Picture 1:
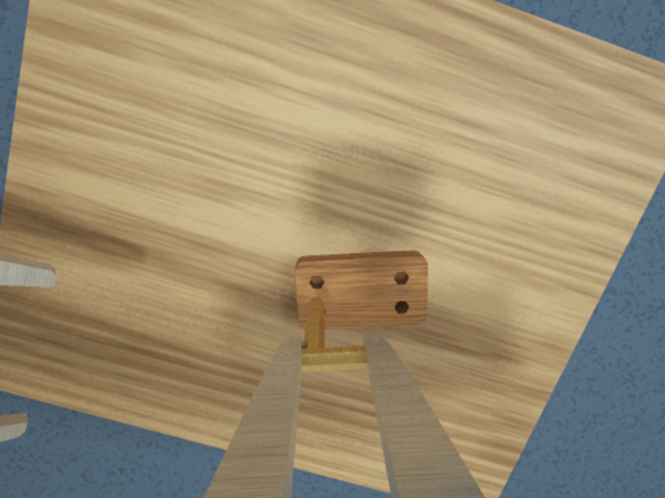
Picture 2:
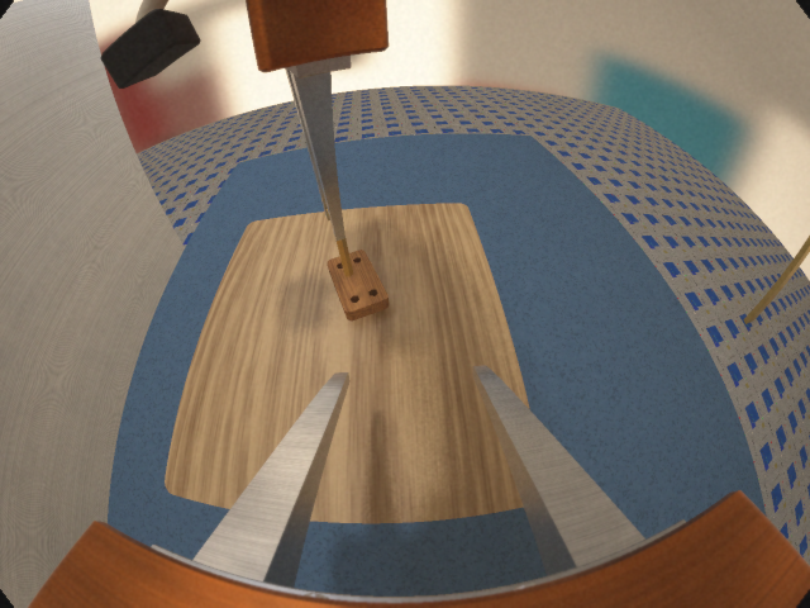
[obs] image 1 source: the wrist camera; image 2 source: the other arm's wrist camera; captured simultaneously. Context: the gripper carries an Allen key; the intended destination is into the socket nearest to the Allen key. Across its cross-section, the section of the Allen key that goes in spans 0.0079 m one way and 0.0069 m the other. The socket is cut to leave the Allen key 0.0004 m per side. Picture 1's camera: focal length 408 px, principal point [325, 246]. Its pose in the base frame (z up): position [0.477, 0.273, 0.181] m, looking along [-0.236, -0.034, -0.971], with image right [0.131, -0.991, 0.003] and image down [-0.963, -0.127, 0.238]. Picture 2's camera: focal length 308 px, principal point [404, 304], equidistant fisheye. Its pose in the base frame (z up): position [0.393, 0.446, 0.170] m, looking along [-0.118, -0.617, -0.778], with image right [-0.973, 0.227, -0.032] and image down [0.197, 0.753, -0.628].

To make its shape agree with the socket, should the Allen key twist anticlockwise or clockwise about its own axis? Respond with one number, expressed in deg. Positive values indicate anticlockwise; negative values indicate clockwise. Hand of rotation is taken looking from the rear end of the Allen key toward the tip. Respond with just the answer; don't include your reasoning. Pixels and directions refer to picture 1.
0
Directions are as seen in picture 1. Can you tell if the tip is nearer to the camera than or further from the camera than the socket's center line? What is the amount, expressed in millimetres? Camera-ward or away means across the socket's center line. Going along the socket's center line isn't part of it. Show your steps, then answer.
Picture 1: tip at [316, 303], socket at [316, 282]
Picture 2: tip at [348, 274], socket at [354, 299]
Let g be the gap along the axis, d the offset away from picture 1's camera, and s the offset to the right in picture 1
s ≈ 0.2 mm
In picture 1 it looks 10.2 mm out along the axis: 0.32 g + 0.95 d = 10.2
In picture 2 it looks 20.7 mm out along the axis: 0.66 g + 0.02 d + 0.75 s = 20.7
Solving: g = 31.1 mm, d = 0.3 mm
Final answer: Further, 0.3 mm
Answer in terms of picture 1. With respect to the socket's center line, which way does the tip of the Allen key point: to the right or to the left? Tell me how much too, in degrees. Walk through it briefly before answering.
Tip at [316, 303]
50 mm back along its center line: [313, 355]
If it were straight, that would be at [313, 355]
The difference has a component of 0.1 px to the left
At about 2.77 px/mm, that's 0.1 / 2.77 = 0.0 mm
Its rear end leans asin(0.0 / 50) = 0° that way
Final answer: 0°
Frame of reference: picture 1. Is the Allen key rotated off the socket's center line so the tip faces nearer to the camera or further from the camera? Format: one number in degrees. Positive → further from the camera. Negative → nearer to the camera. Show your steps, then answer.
Tip at [316, 303]
50 mm back along its center line: [313, 355]
If it were straight, that would be at [313, 355]
The difference has a component of 0.5 px nearer to the camera
At about 2.51 px/mm, that's 0.5 / 2.51 = 0.2 mm
Its rear end leans asin(0.2 / 50) = 0° that way
Final answer: 0
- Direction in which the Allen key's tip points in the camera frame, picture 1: [0.00, -0.23, 0.97]
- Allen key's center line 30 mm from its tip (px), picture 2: [342, 245]
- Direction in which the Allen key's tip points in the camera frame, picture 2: [0.04, 0.63, 0.78]
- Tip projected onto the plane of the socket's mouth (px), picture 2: [354, 298]
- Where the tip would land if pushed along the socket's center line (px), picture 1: [317, 282]
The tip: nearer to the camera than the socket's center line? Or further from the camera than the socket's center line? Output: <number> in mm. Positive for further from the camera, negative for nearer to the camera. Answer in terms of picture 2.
+0.2
